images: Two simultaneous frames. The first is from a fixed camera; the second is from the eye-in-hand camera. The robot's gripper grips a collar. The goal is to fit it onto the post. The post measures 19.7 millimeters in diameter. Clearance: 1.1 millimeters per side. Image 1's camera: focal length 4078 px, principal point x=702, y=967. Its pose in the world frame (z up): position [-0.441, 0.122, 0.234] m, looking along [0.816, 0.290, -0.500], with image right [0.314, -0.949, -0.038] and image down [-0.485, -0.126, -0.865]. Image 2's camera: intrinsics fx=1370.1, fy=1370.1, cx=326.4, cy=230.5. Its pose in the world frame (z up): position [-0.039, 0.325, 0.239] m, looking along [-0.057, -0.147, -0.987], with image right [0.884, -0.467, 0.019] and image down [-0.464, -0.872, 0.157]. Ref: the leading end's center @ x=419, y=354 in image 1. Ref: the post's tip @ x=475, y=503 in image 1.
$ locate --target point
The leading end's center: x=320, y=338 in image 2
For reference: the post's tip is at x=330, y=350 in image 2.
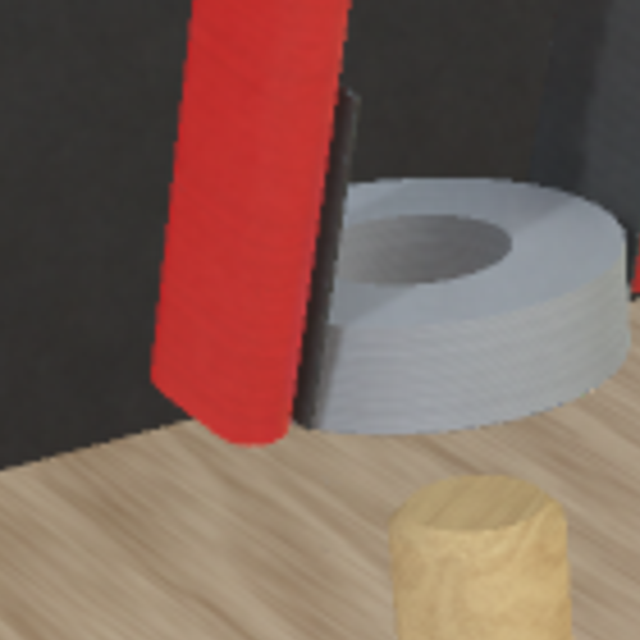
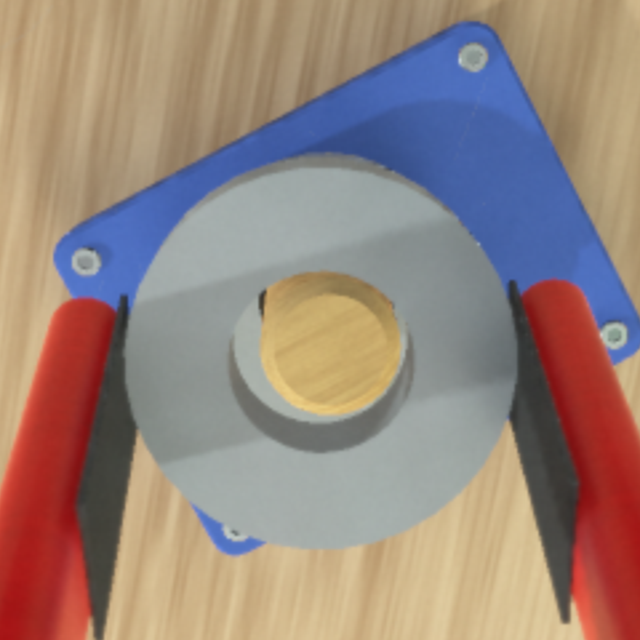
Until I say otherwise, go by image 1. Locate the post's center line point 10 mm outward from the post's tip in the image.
x=469, y=418
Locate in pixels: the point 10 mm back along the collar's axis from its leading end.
x=412, y=267
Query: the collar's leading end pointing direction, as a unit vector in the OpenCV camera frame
[0.04, 0.87, 0.50]
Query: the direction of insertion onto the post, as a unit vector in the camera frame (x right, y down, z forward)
[0.04, 0.87, 0.50]
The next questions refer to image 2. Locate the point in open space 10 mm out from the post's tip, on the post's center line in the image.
x=332, y=368
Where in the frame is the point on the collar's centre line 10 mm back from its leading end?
x=321, y=358
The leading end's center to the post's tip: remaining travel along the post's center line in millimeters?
16 mm
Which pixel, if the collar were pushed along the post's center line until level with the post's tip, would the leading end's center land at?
x=318, y=310
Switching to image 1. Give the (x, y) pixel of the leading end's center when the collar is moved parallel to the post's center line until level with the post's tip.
x=430, y=494
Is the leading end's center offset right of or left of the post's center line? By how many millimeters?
5 mm left
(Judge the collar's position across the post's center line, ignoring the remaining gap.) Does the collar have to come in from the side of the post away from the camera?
Yes
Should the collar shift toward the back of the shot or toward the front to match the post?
Toward the front
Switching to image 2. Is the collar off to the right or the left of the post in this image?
The left
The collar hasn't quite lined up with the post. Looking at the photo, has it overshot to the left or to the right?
It has overshot to the left.
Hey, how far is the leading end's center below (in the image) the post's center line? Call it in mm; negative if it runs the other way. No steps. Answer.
-6
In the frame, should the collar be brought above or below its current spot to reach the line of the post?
Below
